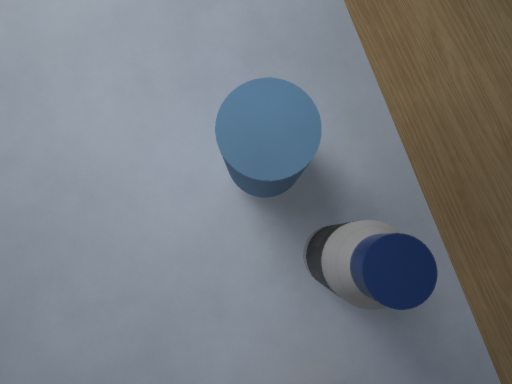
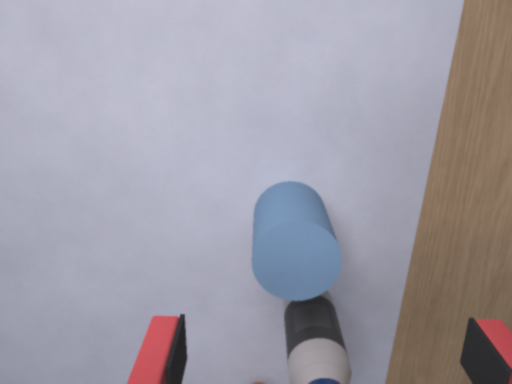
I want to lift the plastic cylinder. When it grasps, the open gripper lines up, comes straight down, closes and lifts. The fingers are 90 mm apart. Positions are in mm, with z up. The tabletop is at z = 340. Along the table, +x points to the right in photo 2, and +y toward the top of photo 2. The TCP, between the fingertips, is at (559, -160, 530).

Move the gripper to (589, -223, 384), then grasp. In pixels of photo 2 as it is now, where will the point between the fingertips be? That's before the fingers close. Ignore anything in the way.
(334, 274)

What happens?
A finger hits the plastic cylinder on the way in.

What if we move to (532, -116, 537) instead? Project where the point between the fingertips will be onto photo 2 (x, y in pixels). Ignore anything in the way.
(238, 222)

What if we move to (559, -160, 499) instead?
(314, 287)

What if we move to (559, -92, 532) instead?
(339, 133)
